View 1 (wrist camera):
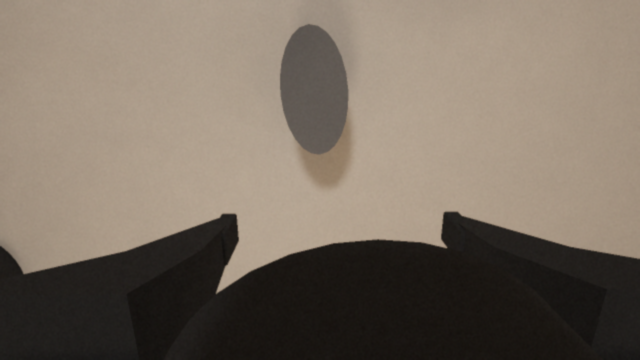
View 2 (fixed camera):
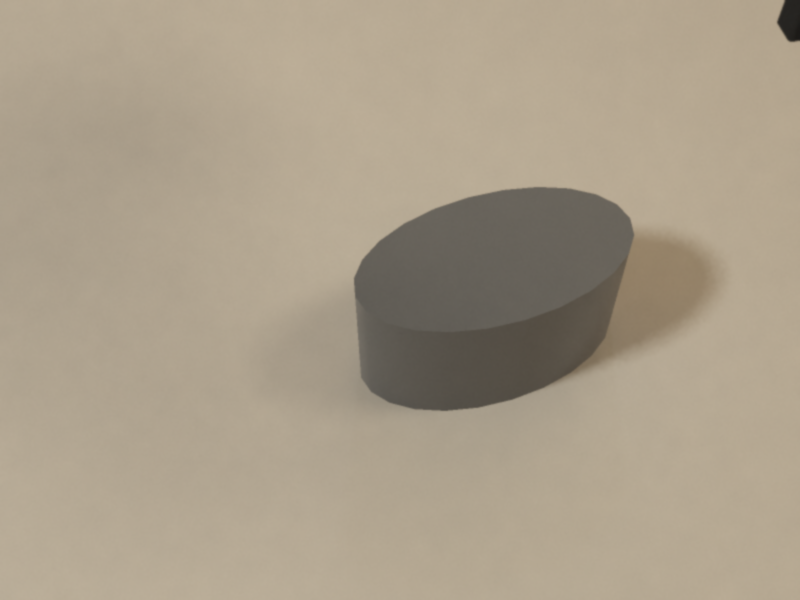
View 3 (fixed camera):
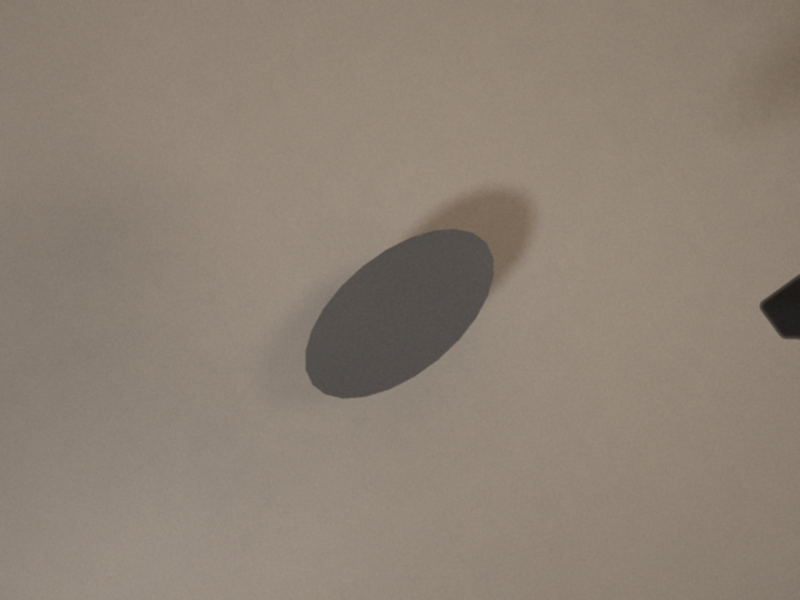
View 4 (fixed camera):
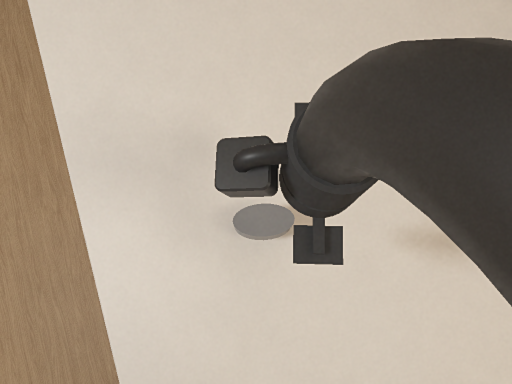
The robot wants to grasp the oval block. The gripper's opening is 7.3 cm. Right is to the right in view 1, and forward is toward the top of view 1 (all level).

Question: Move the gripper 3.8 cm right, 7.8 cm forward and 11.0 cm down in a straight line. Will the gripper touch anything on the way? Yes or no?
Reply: Yes
